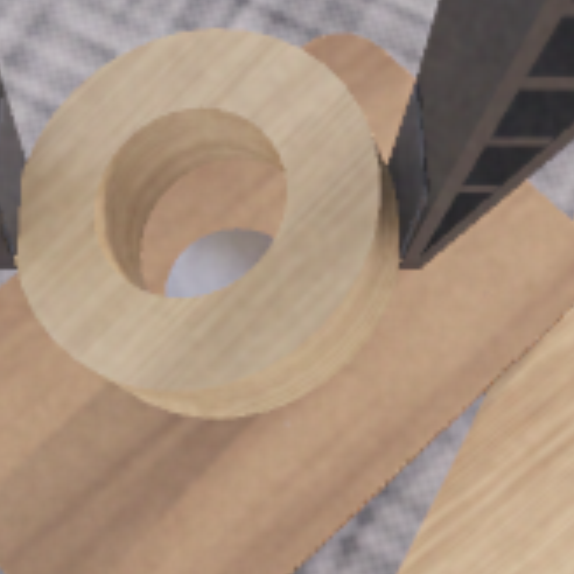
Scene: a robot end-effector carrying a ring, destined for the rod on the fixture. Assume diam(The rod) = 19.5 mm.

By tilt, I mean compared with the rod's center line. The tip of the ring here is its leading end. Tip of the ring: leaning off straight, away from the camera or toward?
Away
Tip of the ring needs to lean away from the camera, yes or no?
No
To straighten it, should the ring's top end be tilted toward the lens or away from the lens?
Away from the lens, 4 degrees.
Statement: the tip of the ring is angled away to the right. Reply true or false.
true
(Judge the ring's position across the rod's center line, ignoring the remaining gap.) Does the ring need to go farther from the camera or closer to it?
Closer to the camera, by 4 mm.
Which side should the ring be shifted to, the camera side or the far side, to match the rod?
The camera side, 4 mm.
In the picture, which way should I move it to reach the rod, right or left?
right
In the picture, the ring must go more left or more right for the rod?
More right
